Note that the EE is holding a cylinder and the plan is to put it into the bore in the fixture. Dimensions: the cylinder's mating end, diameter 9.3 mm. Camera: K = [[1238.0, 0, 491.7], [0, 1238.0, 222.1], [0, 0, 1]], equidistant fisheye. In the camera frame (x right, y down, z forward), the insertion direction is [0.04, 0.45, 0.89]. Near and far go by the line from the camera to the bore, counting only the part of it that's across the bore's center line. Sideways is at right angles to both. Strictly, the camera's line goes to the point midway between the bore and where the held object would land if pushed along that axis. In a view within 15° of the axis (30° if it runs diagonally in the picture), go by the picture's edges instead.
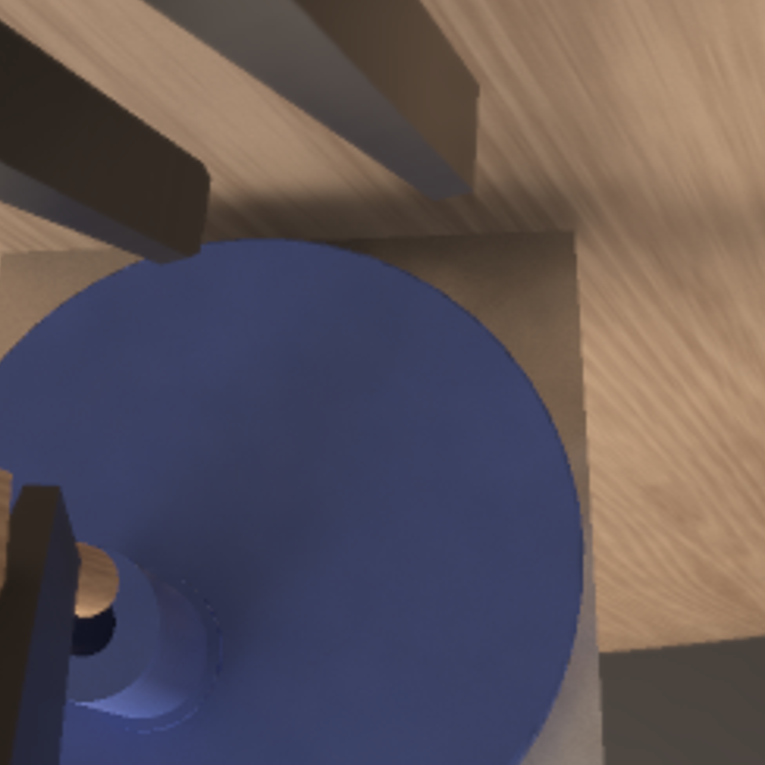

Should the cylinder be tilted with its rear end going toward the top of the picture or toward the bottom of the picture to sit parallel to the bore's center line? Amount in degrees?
Can't tell exactly from this view: probably between 18° up and 12° down. I'd look again from closer, or from another side.
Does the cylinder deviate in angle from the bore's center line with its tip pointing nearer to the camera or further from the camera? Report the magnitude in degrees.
Can't tell exactly from this view: probably between 13° nearer and 16° further. I'd look again from closer, or from another side.
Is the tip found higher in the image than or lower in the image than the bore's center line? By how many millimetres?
higher, 5.3 mm
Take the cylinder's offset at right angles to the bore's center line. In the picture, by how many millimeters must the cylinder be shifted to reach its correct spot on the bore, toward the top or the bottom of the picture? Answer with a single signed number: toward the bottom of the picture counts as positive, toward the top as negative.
+5.3 mm
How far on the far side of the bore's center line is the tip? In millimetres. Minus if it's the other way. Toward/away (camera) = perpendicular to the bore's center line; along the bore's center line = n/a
-2.0
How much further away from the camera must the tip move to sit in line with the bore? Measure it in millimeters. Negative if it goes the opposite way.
2.0
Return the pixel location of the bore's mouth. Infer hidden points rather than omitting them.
(83, 622)
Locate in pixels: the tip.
(86, 581)
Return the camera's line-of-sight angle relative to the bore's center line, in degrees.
22°
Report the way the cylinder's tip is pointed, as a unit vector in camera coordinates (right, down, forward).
[0.01, 0.35, 0.94]
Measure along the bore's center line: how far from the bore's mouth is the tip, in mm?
10.2 mm
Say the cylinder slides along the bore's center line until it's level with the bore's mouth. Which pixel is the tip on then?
(111, 595)
